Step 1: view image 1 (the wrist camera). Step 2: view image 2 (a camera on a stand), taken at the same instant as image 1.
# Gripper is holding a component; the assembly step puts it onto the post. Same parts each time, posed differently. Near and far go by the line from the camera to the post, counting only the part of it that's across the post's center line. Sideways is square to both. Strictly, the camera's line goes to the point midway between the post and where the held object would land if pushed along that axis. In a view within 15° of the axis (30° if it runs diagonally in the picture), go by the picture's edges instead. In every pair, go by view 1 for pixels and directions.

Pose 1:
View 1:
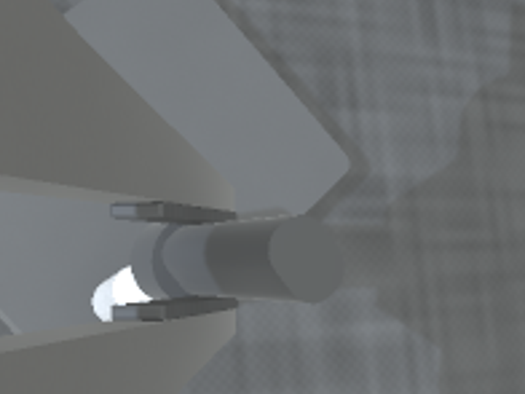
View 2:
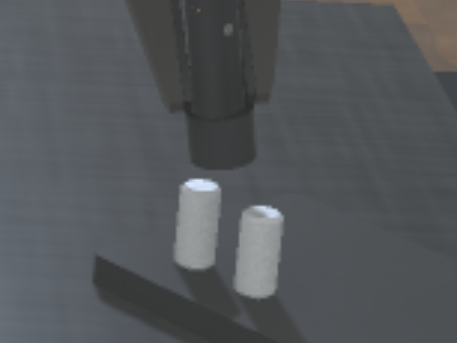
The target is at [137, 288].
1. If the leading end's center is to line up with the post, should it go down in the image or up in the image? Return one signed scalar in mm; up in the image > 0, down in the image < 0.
-1.5
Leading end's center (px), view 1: [169, 261]

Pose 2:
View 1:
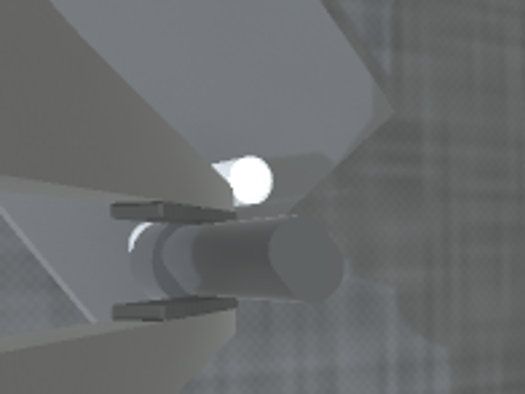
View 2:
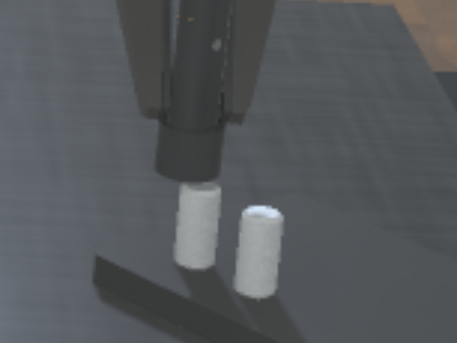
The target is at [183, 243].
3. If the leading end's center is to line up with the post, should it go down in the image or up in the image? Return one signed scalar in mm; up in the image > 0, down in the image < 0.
3.0
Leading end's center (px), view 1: [169, 261]

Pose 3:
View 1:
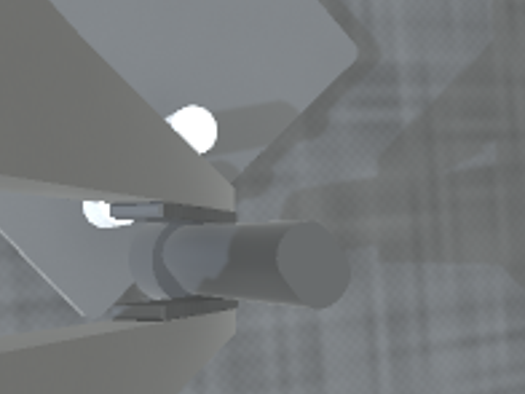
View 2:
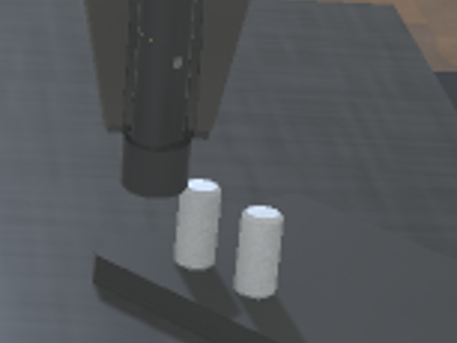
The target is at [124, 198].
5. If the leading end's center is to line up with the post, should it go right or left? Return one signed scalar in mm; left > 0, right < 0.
7.3
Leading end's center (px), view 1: [167, 259]

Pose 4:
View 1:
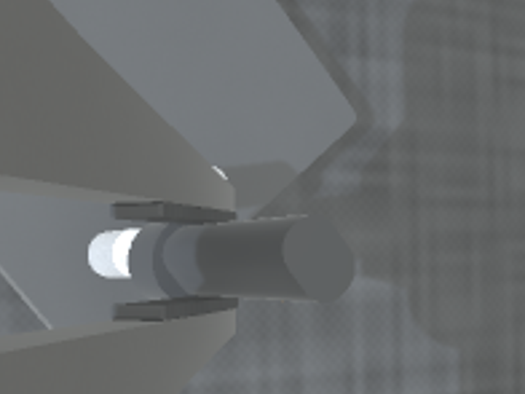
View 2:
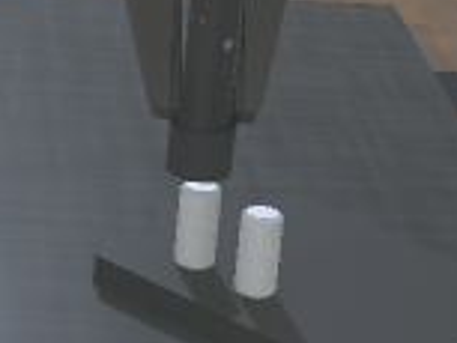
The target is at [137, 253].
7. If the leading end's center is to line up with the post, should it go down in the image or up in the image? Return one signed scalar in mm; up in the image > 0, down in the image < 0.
1.6
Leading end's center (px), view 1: [166, 261]

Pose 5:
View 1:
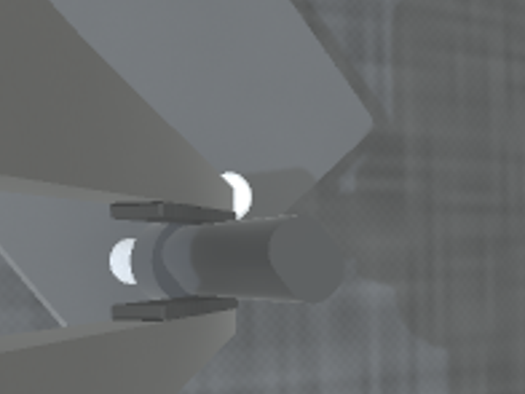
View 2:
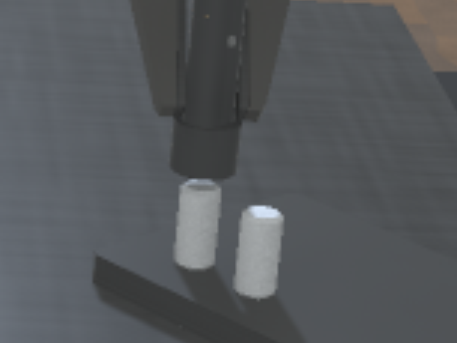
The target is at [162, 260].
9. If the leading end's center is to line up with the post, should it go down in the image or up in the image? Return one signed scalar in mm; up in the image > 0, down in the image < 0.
0.1
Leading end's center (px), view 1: [169, 261]
